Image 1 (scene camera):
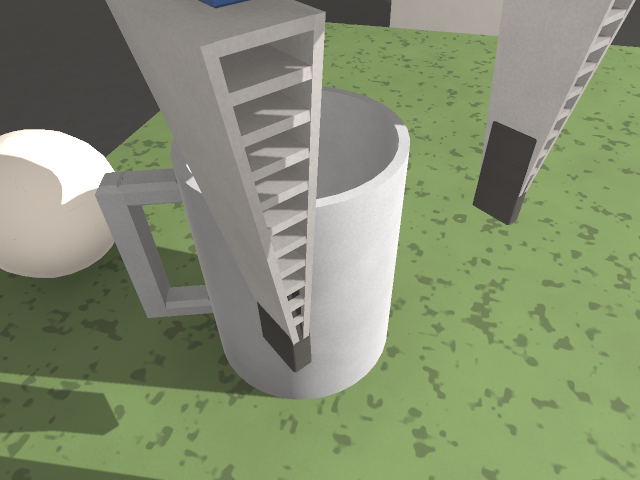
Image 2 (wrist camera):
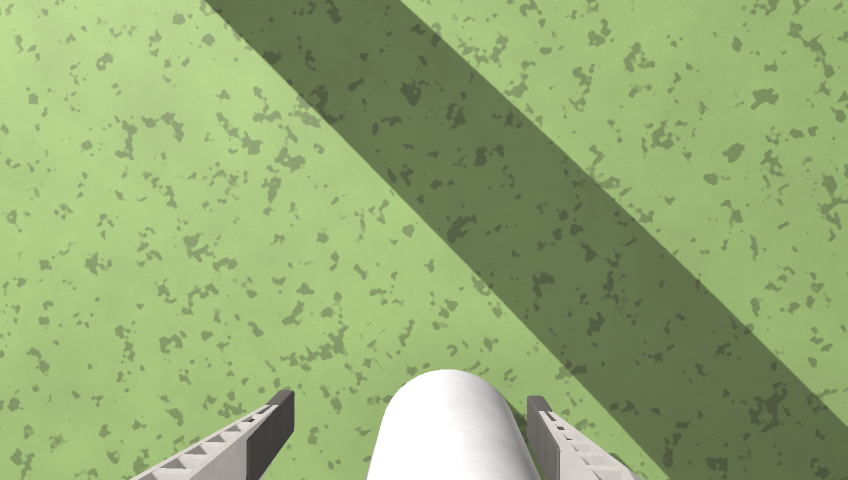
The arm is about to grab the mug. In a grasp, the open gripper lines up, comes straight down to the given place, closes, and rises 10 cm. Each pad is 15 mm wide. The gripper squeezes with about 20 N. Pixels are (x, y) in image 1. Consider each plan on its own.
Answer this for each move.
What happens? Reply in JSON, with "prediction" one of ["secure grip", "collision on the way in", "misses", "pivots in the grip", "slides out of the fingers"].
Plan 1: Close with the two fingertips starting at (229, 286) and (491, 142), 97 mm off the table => {"prediction": "slides out of the fingers"}
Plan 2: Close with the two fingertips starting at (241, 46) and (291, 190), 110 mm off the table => {"prediction": "misses"}
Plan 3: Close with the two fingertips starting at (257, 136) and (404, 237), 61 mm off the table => {"prediction": "collision on the way in"}
